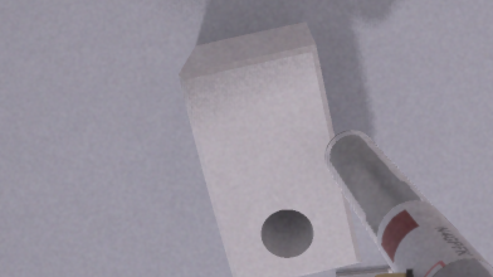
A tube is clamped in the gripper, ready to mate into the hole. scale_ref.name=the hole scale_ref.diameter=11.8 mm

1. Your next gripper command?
Tilt the tube's tail end 6° to the left, pivoting on its leading end. Shift the tube 16.6 mm to the left and 17.9 mm away from the viewer. Then push it straight in.
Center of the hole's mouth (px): (287, 233)
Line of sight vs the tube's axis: 21°
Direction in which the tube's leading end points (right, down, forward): [-0.31, -0.25, 0.92]
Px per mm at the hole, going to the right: 4.5
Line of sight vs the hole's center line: 23°
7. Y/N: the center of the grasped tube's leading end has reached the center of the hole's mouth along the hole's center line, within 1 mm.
No
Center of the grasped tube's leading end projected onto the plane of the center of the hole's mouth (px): (345, 143)
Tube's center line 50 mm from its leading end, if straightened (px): (390, 256)
